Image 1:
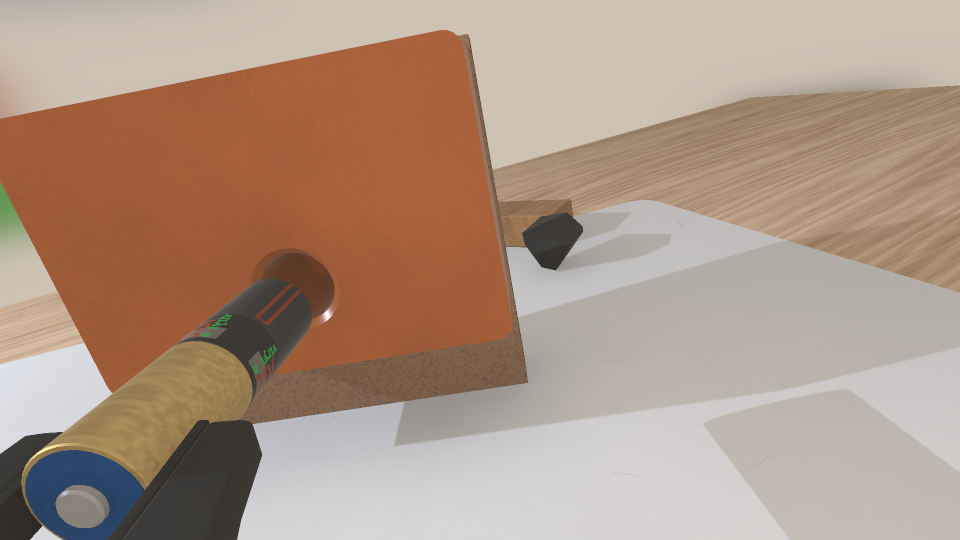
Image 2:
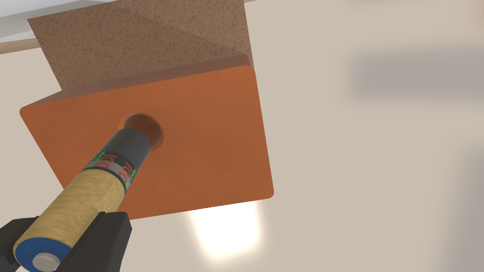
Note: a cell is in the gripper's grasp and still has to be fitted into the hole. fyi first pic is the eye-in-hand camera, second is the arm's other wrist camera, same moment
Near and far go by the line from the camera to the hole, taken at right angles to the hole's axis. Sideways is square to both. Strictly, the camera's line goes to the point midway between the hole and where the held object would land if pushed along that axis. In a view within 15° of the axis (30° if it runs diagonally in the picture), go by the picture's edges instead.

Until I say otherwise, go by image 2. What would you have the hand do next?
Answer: It's lined up and straight, so guide it straight in.
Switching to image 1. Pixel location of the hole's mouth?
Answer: [295, 289]
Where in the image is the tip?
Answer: [276, 311]
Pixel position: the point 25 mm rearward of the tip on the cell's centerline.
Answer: [211, 377]
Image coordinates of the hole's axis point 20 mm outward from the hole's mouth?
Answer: [257, 333]
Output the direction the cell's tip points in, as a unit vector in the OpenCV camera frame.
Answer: [0.02, -0.32, 0.95]
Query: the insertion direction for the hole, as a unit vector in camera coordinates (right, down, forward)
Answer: [0.01, -0.36, 0.93]
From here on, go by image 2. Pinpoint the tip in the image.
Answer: [132, 144]
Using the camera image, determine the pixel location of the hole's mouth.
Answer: [141, 133]
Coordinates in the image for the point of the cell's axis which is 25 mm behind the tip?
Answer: [102, 185]
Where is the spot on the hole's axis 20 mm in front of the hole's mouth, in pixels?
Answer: [121, 157]
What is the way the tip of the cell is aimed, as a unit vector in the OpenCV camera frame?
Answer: [-0.03, -0.46, 0.89]
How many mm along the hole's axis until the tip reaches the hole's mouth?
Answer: 10.4 mm
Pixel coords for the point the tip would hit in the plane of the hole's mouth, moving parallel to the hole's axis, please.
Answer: [141, 132]
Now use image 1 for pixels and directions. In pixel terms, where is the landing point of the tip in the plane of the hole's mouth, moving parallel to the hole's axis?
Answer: [295, 290]
